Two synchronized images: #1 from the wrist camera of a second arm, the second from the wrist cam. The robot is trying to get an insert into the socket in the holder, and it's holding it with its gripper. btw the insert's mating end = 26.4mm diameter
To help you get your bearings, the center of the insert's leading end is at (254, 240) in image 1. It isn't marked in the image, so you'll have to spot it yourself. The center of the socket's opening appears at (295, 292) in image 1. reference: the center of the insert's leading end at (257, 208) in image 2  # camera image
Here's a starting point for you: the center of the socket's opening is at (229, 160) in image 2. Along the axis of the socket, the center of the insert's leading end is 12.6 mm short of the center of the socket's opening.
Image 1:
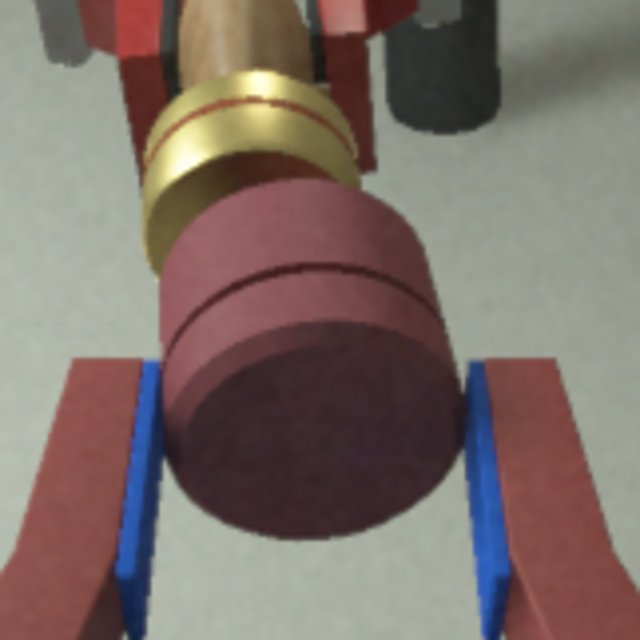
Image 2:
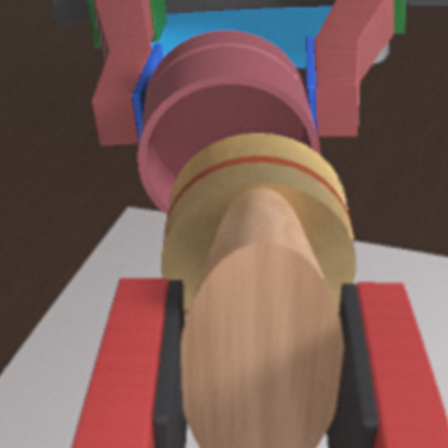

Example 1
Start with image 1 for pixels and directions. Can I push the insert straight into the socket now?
Not yet. Swing the insert's tail end 3 degrees left, pivoting on its leading end. Move the insert 0.0038 m right and 0.0016 m toward the camera. Then guide it straight in.
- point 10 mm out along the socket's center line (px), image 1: (287, 237)
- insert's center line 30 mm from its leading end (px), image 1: (248, 104)
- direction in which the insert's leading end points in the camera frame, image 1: [0.06, 0.64, -0.77]
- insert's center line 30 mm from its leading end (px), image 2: (260, 336)
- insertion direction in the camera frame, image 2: [-0.02, -0.67, 0.74]
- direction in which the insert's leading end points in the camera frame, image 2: [0.03, -0.67, 0.74]
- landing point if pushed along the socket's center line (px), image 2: (252, 169)
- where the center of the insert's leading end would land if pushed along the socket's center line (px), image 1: (262, 309)
